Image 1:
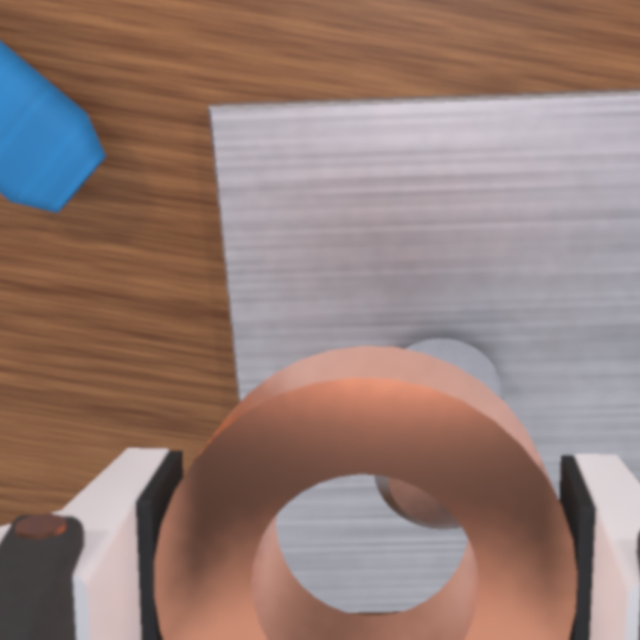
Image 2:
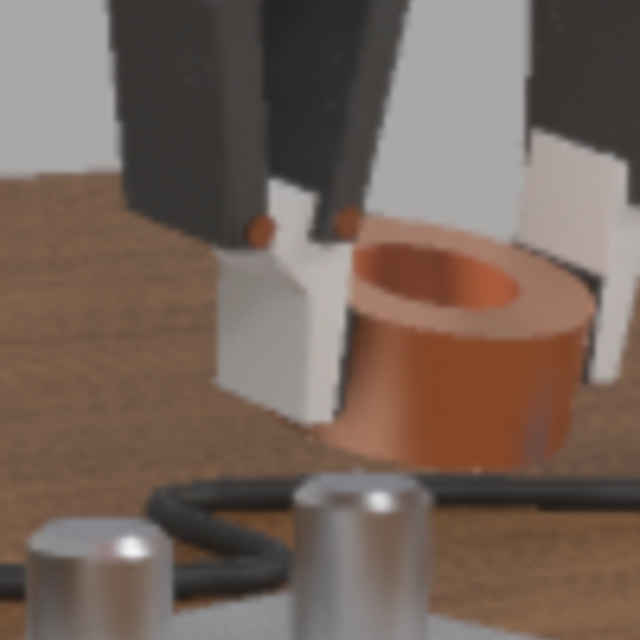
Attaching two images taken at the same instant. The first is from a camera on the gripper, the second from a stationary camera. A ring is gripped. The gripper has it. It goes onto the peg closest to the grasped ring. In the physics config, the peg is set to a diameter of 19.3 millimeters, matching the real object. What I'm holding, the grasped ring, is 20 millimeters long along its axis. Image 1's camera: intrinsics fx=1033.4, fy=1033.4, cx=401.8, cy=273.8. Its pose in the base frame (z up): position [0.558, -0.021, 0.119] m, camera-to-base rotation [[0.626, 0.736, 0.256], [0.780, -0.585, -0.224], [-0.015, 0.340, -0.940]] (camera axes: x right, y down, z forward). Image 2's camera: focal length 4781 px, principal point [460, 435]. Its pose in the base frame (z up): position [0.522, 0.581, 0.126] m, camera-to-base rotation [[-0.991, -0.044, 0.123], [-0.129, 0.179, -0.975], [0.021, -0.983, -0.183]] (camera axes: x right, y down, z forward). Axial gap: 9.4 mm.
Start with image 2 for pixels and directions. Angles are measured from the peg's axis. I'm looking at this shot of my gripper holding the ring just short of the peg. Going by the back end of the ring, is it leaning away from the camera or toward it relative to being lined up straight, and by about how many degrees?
Toward the camera, 10°
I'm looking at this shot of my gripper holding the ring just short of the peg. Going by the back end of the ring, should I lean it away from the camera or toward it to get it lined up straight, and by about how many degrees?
Away from the camera, 10°
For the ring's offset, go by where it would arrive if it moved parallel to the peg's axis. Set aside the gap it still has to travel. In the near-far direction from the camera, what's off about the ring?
It's too far from the camera.
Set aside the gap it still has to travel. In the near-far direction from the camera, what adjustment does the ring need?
Move it nearer the camera.
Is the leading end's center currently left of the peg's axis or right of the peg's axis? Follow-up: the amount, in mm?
right, 6.0 mm
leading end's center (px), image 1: [372, 522]
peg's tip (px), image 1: [444, 476]
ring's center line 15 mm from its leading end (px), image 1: [367, 568]
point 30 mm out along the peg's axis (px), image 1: [450, 622]
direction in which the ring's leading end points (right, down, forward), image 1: [0.01, -0.10, 0.99]
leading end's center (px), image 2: [407, 407]
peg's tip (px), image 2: [363, 482]
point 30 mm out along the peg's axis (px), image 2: [367, 268]
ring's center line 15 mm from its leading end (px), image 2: [427, 308]
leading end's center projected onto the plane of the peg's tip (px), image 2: [406, 473]
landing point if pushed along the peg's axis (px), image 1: [375, 483]
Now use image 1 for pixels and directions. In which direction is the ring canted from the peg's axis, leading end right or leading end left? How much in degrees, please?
0°
